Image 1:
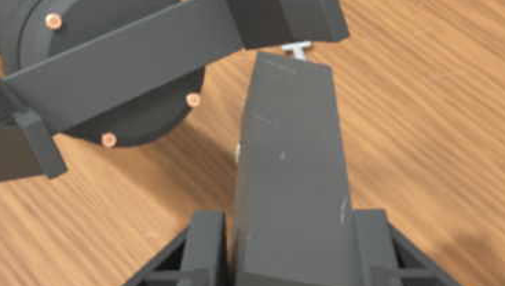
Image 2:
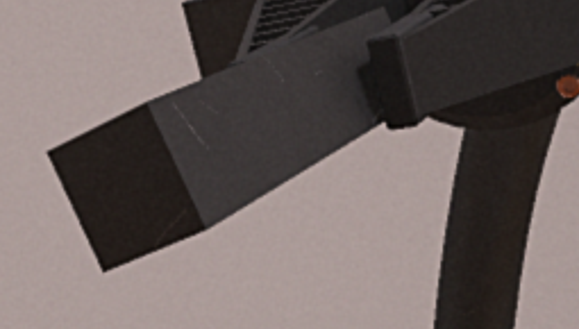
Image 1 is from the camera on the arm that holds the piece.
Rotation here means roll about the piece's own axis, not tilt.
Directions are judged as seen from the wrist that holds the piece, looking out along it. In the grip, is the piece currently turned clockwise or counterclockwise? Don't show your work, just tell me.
clockwise

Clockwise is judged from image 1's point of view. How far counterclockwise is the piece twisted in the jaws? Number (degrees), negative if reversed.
-14.1

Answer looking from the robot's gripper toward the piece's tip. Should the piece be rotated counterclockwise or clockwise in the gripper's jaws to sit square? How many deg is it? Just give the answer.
14.1 degrees counterclockwise
